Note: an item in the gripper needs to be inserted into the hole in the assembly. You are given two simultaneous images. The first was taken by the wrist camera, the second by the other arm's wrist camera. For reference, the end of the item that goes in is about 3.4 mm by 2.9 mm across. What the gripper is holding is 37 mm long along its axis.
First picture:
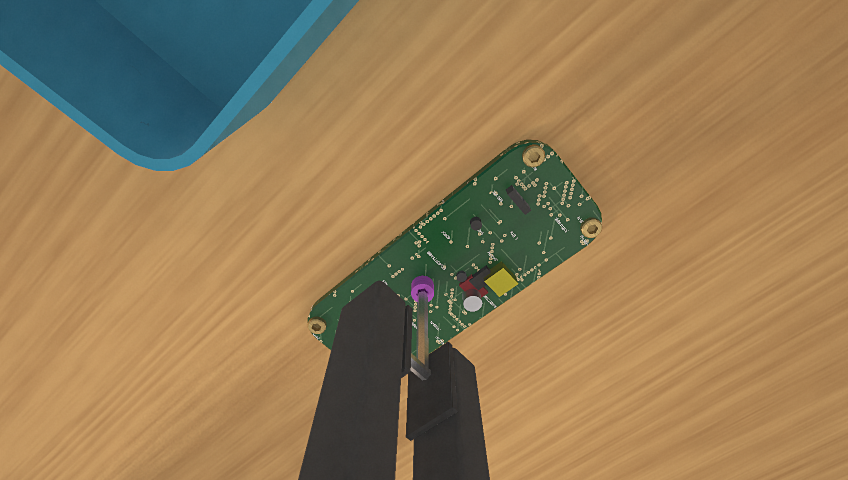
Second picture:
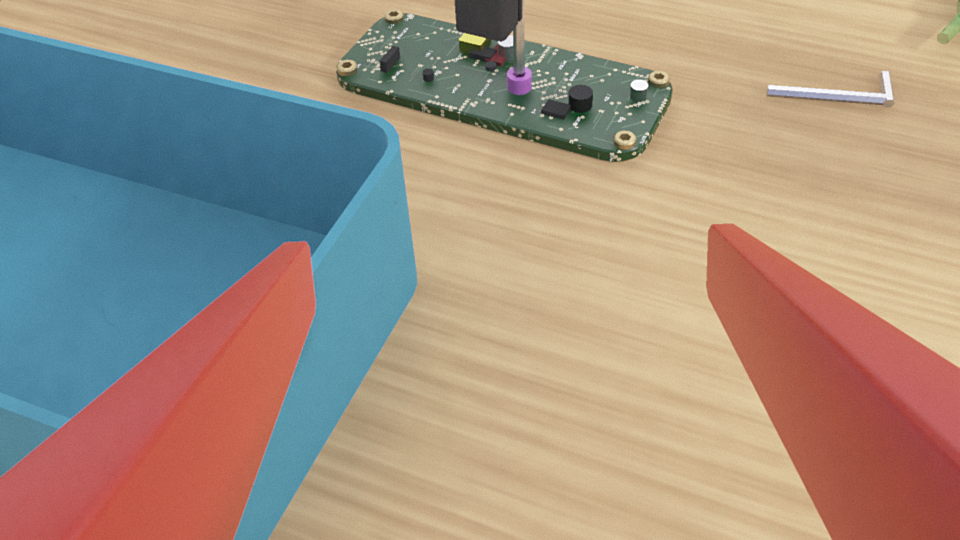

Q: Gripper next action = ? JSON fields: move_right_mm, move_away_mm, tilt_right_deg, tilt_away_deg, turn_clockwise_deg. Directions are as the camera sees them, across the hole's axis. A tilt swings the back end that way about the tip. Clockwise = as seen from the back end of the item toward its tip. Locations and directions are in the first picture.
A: {"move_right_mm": 0.0, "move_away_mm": 0.0, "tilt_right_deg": 0, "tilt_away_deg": 0, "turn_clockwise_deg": 0}
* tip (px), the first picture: (422, 294)
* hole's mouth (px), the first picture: (422, 293)
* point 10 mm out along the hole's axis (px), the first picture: (422, 312)
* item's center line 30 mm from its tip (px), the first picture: (422, 358)
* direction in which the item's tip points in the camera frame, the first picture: [0.00, -0.46, 0.89]
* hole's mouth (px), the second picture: (519, 73)
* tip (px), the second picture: (519, 71)
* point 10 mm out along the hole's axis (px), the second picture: (518, 45)
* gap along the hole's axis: 0.8 mm
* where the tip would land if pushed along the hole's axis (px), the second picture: (519, 73)
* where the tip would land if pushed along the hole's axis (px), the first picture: (422, 293)
